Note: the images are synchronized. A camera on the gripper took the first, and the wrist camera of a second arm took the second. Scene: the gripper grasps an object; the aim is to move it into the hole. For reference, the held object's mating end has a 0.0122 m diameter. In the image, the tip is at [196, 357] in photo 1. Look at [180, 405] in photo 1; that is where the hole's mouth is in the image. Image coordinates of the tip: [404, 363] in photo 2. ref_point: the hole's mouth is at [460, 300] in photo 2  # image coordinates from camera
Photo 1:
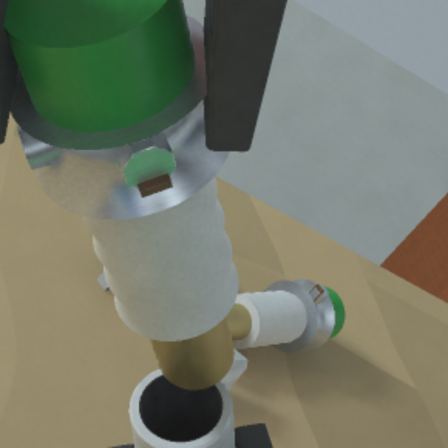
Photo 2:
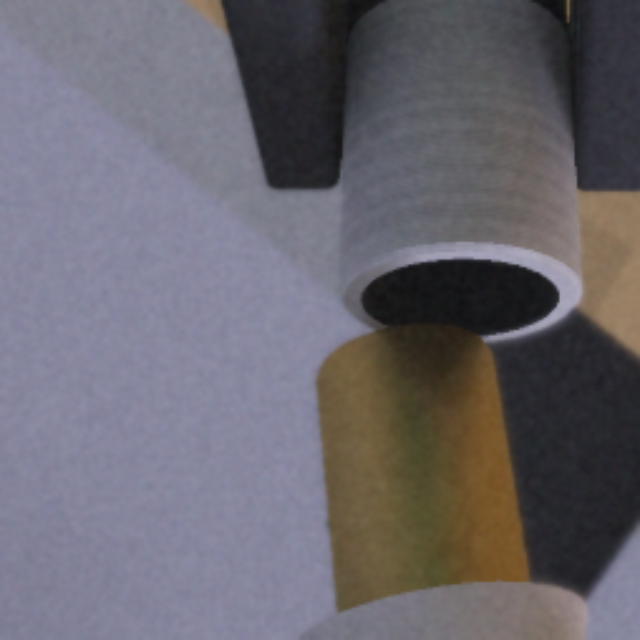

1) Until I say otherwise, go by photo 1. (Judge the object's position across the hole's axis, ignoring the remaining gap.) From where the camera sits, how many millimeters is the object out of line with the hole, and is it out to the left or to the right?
3.1 mm, to the right
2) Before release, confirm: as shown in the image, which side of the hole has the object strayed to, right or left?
Right
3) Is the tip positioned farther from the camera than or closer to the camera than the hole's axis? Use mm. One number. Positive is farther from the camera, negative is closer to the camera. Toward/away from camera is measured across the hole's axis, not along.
7.6
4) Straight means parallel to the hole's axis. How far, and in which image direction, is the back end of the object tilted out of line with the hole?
7° to the left
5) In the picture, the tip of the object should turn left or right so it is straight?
left
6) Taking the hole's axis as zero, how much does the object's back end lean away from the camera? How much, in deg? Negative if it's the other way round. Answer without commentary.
-5
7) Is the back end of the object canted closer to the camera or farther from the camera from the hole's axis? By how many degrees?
5° closer
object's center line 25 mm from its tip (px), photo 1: [167, 257]
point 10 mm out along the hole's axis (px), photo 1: [176, 362]
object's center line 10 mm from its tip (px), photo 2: [422, 505]
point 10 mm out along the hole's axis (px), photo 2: [462, 451]
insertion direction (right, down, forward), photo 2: [-0.03, -0.85, 0.53]
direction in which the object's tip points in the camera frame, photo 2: [-0.16, -0.79, 0.59]
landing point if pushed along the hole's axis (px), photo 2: [404, 343]
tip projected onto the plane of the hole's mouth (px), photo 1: [197, 363]
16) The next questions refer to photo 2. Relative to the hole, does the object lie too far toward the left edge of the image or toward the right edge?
It lies too far toward the left edge.
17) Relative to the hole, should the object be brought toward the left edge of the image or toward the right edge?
It should be brought toward the right edge.
